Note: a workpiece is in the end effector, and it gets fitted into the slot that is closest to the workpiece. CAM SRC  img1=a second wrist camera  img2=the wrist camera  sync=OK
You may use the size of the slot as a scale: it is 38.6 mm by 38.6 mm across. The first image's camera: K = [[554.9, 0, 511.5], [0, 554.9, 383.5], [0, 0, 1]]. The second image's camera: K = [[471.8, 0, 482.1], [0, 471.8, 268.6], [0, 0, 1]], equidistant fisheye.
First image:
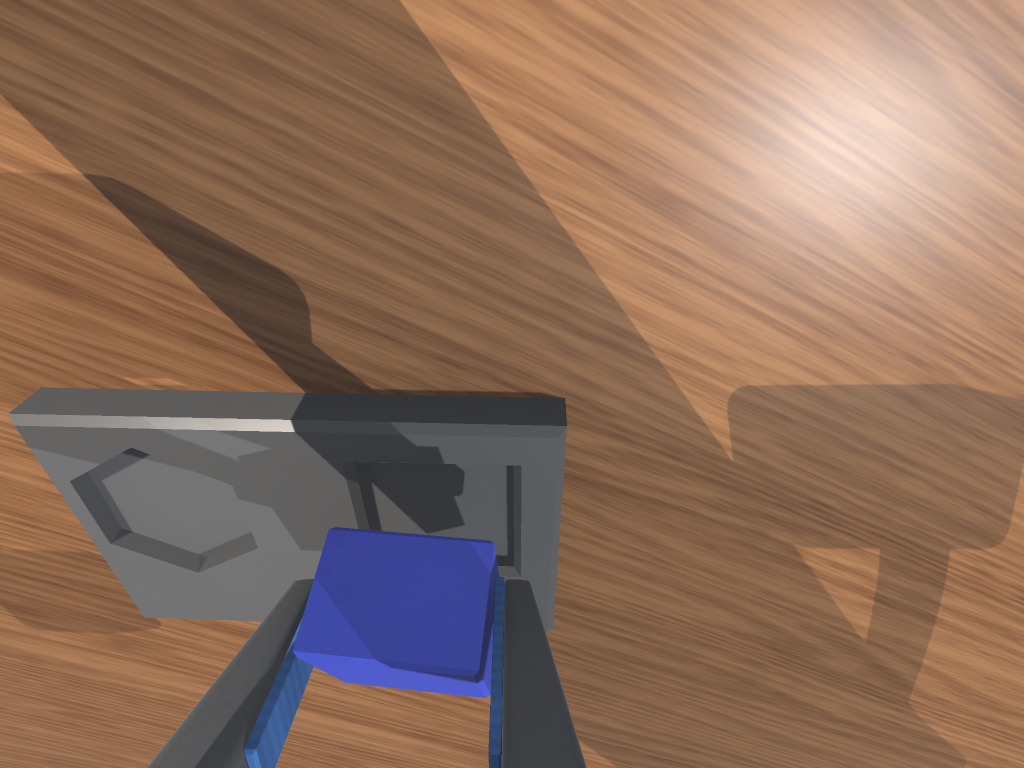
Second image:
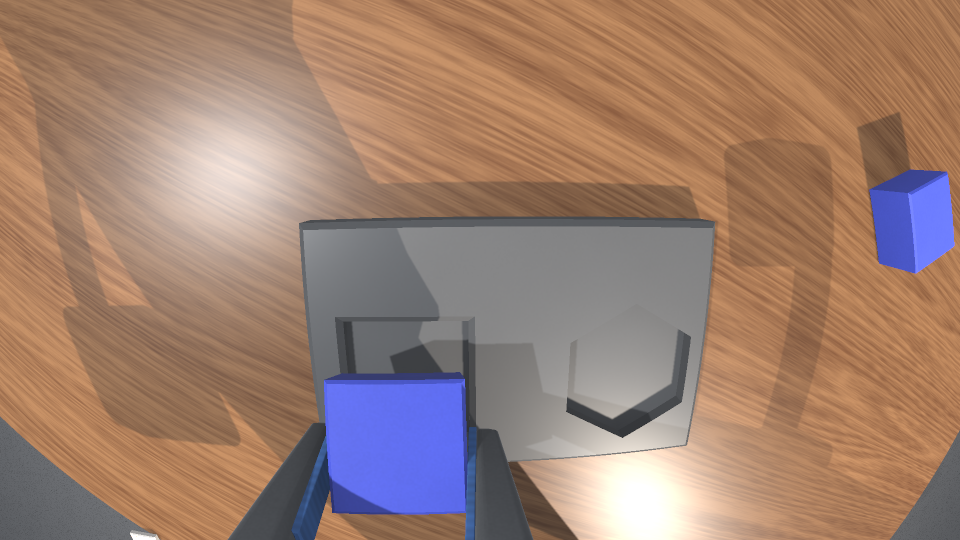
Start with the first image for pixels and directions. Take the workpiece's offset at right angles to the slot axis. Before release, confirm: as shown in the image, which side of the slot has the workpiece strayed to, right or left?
Left
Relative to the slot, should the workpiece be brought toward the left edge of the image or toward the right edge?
It should be brought toward the right edge.
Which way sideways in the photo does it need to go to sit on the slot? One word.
right
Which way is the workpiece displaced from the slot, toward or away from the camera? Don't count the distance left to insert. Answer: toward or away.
toward
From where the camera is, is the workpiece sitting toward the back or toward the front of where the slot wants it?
front
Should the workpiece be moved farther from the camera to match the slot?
Yes
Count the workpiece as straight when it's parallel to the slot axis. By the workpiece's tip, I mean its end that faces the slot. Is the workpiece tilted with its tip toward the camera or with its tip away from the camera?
It's tilted 20° with its tip toward the camera.
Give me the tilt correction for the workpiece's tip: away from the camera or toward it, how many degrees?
Away from the camera, 20°
